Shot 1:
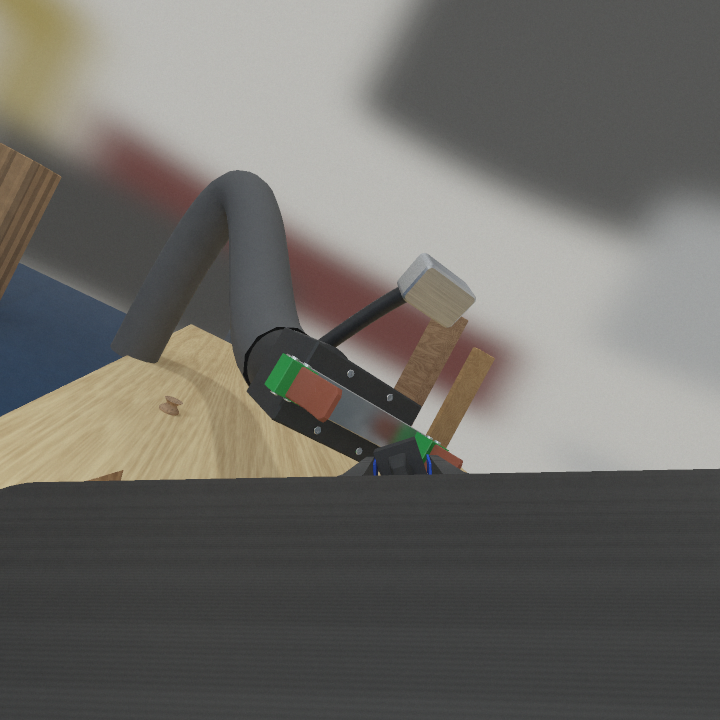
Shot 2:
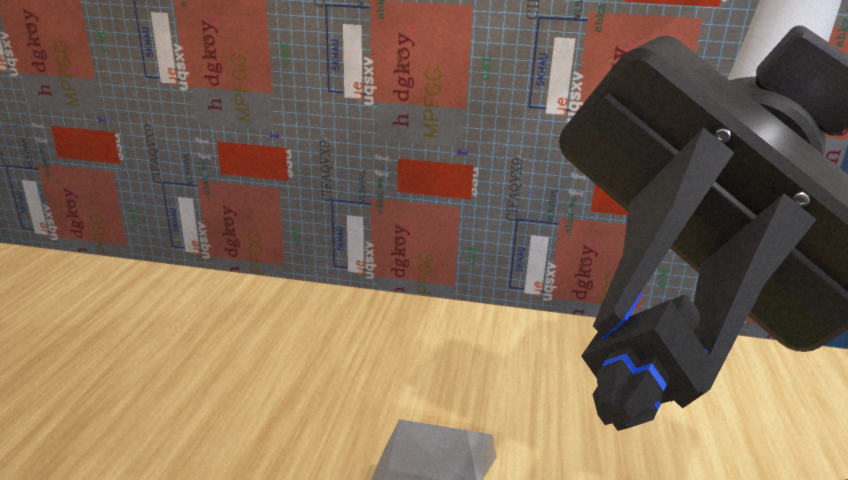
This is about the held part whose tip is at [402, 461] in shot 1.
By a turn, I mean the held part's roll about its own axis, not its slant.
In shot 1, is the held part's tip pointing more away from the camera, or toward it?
away

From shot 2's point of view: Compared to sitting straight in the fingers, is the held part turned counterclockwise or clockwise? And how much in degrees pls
15.9° clockwise
